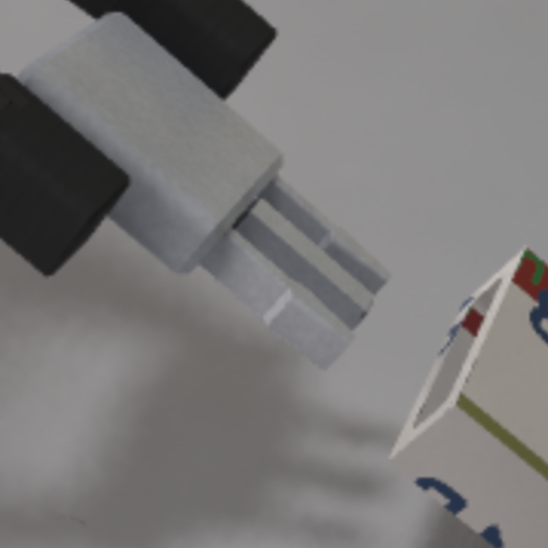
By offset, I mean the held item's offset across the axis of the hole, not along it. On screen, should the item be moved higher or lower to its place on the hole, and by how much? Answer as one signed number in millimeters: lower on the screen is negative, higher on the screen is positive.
+4.2 mm
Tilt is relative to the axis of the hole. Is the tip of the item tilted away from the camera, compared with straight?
No
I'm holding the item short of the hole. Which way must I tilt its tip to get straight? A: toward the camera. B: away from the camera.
B
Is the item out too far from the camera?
Yes
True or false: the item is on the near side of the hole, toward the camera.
False
